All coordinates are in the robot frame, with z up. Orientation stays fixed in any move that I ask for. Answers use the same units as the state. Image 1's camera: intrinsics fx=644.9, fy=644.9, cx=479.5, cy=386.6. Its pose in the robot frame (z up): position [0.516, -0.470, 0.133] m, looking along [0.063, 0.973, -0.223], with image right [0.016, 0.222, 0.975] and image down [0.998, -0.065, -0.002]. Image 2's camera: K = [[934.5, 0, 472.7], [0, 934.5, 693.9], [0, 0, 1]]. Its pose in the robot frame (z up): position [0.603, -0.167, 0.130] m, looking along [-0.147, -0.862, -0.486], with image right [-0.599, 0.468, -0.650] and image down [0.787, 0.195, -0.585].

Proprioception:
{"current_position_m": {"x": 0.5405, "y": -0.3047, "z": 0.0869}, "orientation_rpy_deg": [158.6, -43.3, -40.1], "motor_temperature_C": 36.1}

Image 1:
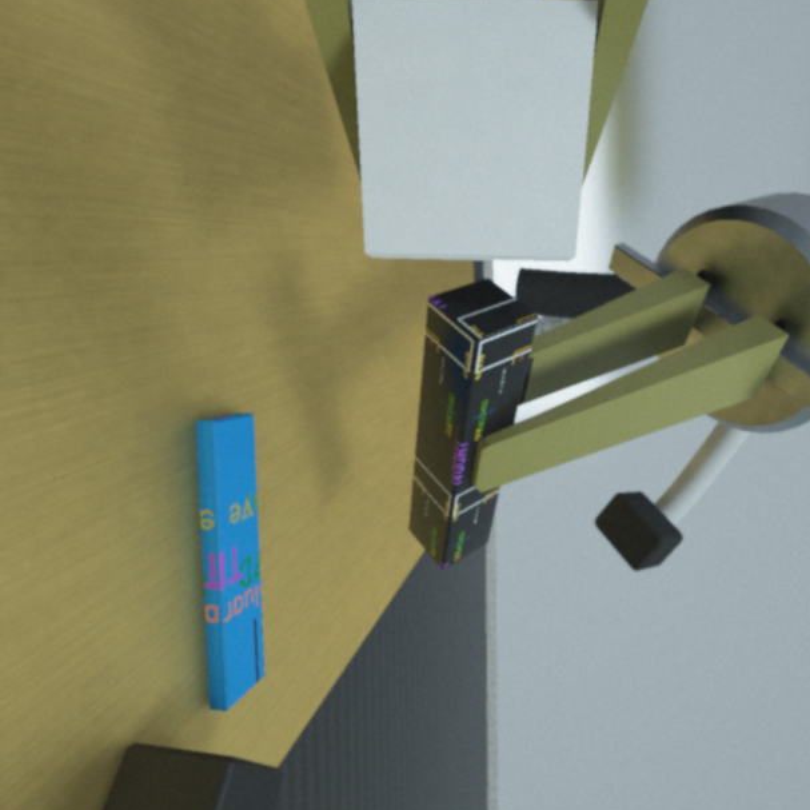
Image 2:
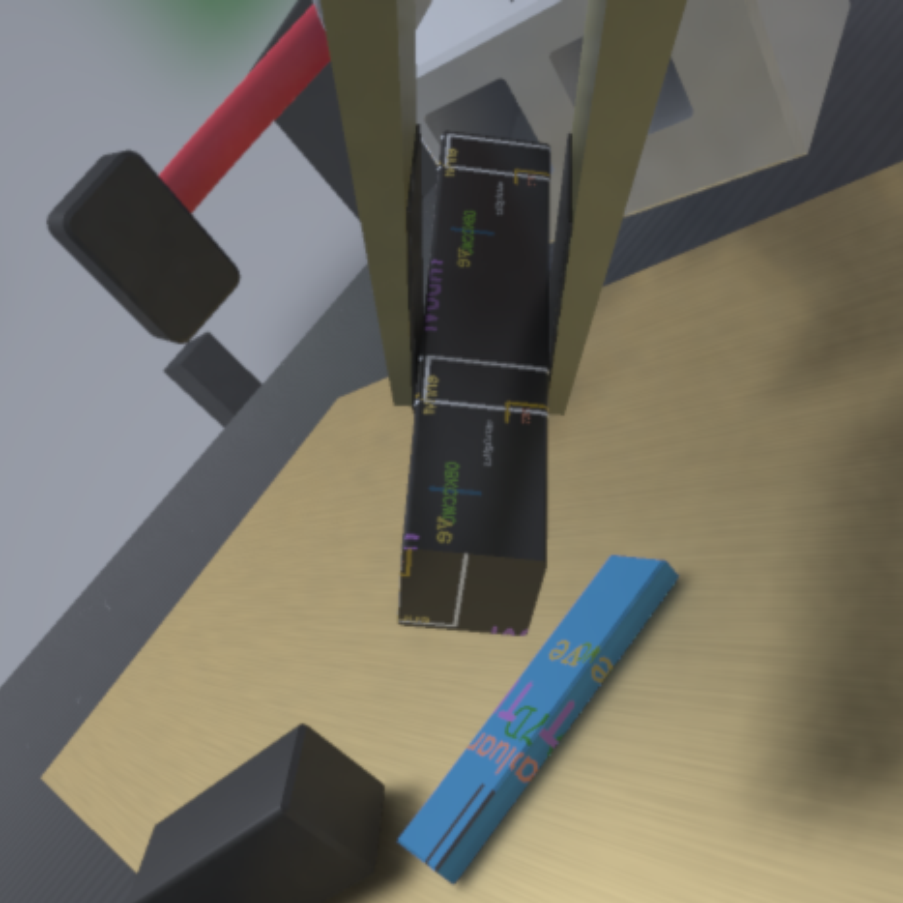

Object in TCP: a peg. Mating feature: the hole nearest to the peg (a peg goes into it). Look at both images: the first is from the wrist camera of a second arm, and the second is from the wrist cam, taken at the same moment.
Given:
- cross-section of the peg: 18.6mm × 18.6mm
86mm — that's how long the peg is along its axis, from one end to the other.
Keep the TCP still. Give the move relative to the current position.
{"x": 0.0000, "y": 0.0000, "z": 0.0000}
